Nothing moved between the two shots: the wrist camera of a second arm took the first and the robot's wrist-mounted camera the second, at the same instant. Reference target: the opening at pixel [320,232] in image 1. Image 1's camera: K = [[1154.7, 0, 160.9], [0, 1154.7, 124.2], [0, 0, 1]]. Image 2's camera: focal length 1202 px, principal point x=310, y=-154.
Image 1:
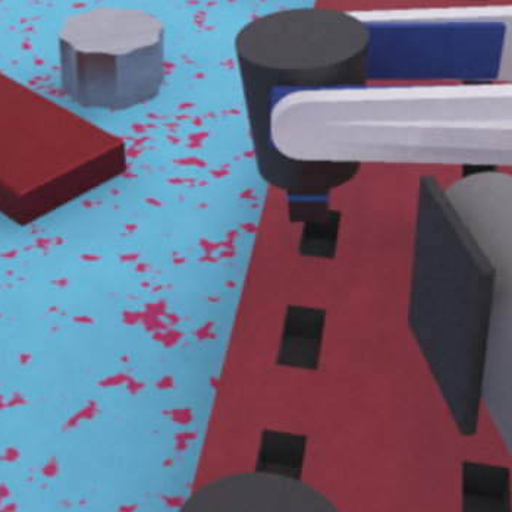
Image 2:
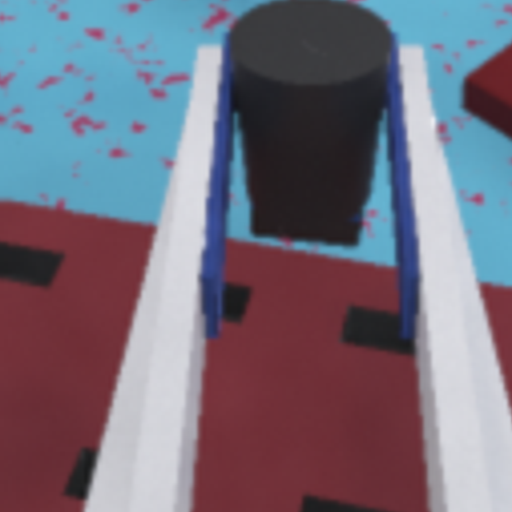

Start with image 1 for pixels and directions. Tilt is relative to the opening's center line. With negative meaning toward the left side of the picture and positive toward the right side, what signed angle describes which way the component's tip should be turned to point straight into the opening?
-6°
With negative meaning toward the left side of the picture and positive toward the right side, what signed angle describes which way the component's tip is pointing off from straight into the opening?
+6°
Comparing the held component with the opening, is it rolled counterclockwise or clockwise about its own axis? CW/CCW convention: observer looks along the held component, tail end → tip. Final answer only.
counterclockwise
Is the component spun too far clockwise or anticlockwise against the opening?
anticlockwise
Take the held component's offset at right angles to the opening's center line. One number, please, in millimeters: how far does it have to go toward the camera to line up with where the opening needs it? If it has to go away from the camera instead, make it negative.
-12.8 mm
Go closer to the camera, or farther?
Farther.
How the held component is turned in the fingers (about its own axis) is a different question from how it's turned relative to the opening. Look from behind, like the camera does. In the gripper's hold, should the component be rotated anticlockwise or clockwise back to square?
It should be rotated anticlockwise by 9 degrees.
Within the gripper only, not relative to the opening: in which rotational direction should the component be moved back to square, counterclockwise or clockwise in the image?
Counterclockwise
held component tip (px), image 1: x=310, y=197
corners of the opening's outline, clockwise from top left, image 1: x=306, y=206, x=341, y=211, x=334, y=259, x=297, y=254
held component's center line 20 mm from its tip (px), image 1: x=304, y=94
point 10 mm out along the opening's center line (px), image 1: x=323, y=187
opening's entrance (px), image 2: x=396, y=332
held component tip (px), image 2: x=308, y=227
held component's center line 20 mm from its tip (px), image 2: x=309, y=104
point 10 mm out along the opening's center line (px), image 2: x=398, y=283
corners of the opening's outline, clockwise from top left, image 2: x=347, y=304, x=452, y=323, x=446, y=362, x=338, y=342
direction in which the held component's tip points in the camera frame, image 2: [-0.01, 0.92, 0.40]
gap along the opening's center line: 16.4 mm
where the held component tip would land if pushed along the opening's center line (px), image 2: x=308, y=308
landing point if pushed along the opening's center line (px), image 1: x=305, y=274
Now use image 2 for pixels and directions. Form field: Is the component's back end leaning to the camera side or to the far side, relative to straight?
The back end leans 6° to the far side.
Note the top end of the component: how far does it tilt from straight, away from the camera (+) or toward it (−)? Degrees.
6°
